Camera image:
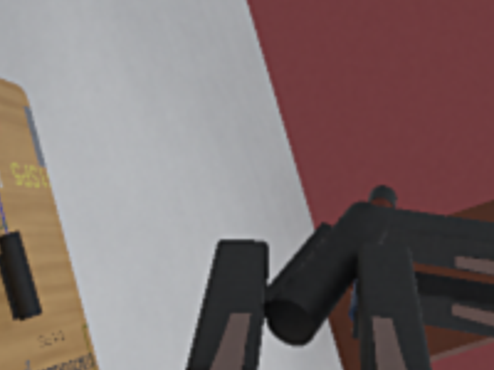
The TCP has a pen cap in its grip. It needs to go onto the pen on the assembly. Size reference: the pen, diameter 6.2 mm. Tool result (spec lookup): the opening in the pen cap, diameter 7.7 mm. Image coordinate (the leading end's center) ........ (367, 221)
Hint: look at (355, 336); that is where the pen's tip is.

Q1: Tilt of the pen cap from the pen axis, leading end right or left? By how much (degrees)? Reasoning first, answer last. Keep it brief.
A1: Leading end at (367, 221)
30 mm back along its center line: (307, 299)
If it were straight, that would be at (349, 300)
The difference has a component of 41.9 px left
At about 5.51 px/mm, that's 41.9 / 5.51 = 7.6 mm
Its tail end leans asin(7.6 / 30) = 15° that way, so its leading end points right
So: 15 degrees right
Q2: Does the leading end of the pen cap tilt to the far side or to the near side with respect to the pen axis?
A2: near side
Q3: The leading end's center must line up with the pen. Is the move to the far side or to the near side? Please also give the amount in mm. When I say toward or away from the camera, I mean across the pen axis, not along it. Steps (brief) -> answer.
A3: Leading end at (367, 221), pen at (355, 336)
Gap along the axis ≈ 7.1 mm
Pushed straight on, it lands at (370, 205)
Its miss has a component of 130.2 px to the near side
Scale that way ≈ 3.78 px/mm
Offset = 130.2 / 3.78 = 34.4 mm
So: 34.4 mm to the far side
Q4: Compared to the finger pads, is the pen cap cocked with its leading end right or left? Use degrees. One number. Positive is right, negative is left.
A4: 24
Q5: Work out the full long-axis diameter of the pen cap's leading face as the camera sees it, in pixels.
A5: 47
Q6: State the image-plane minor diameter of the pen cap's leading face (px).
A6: 37
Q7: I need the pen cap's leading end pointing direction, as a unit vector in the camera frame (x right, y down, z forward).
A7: [0.41, -0.37, 0.83]
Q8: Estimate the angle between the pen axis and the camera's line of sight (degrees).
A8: 36
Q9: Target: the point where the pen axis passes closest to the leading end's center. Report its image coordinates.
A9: (352, 354)
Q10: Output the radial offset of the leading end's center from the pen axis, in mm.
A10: 34.6
